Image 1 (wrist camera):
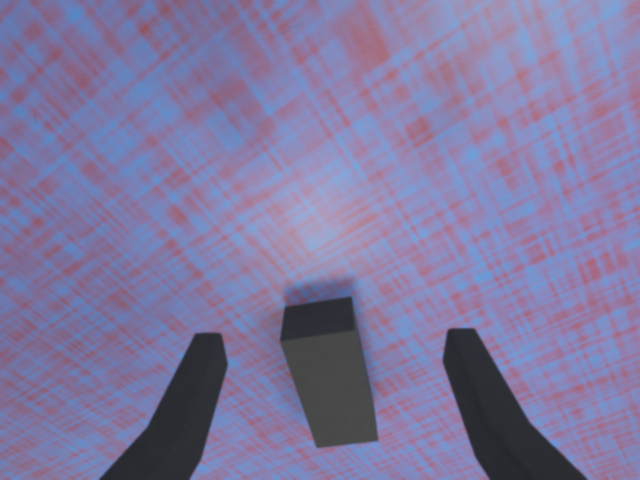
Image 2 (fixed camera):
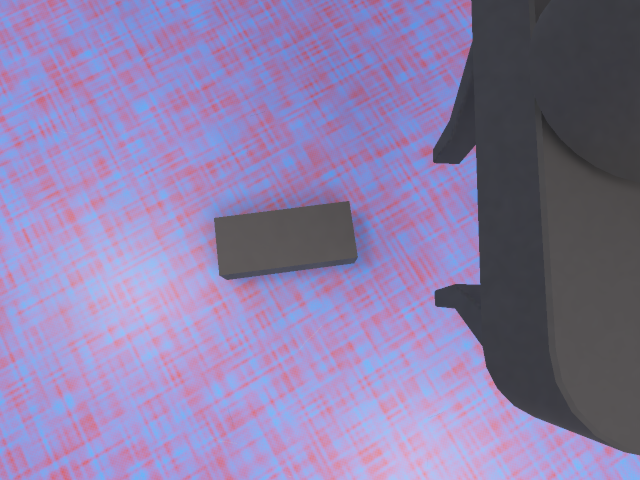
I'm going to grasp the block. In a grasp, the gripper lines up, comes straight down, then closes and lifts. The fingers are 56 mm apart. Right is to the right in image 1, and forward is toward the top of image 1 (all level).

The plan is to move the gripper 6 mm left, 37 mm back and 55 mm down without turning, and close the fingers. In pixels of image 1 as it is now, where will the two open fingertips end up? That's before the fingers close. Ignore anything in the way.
(251, 317) and (383, 314)

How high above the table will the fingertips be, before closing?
10 mm

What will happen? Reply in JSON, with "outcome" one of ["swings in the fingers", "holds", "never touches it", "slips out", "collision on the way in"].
{"outcome": "holds"}

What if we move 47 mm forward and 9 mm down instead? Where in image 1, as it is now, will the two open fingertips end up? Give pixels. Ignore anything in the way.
(208, 160) and (468, 152)

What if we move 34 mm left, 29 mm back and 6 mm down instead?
(130, 403) and (312, 401)

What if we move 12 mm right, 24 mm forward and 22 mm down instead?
(276, 227) and (481, 222)

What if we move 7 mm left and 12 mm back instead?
(206, 383) and (412, 380)

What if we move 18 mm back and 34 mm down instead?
(252, 316) and (411, 313)

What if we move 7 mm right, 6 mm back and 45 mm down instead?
(274, 272) and (429, 269)

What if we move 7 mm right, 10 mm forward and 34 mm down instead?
(268, 249) and (443, 245)

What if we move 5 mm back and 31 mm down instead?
(247, 292) and (417, 288)
